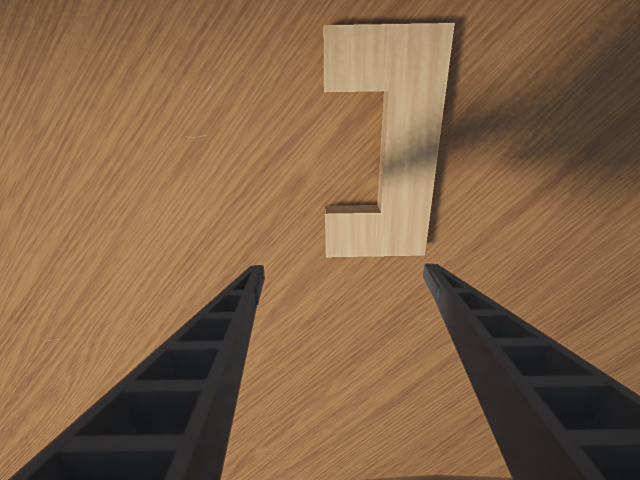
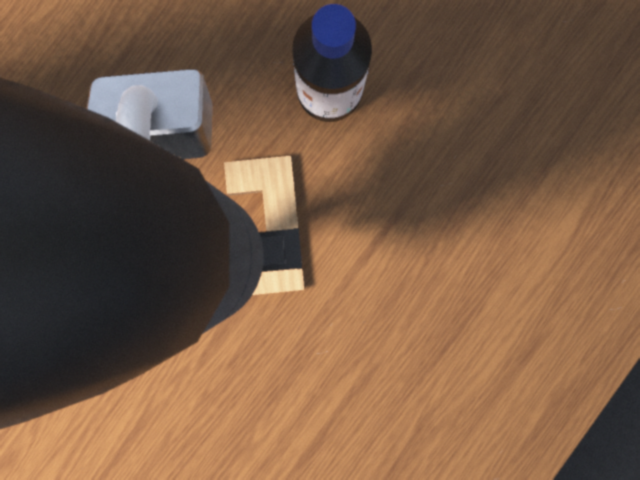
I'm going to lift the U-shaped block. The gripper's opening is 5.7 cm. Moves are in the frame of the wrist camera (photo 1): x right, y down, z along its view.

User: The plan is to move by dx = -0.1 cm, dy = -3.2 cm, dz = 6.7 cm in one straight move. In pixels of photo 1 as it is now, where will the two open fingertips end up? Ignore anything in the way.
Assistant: (282, 202) and (386, 201)

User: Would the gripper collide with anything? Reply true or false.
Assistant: true
